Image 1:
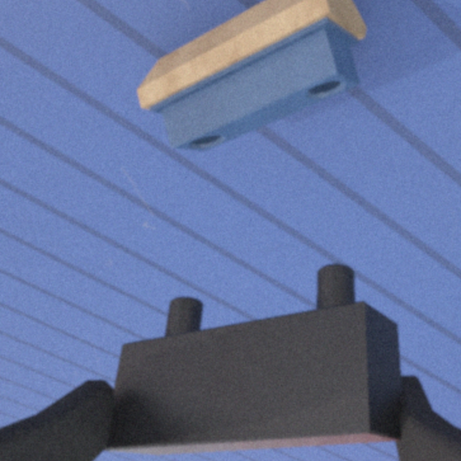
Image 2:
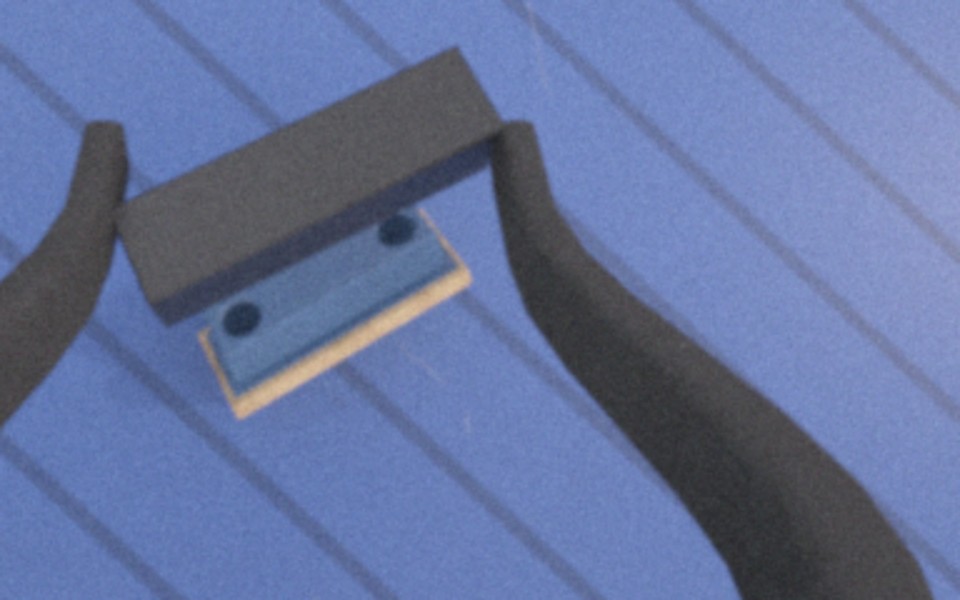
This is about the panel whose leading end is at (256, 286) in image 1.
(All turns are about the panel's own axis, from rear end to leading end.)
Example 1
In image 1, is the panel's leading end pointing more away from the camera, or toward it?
Away

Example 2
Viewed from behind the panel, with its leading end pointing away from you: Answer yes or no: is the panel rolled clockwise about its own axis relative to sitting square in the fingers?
No

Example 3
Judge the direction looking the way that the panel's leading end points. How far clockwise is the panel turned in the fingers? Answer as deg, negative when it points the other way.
-27

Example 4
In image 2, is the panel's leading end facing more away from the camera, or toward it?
Away
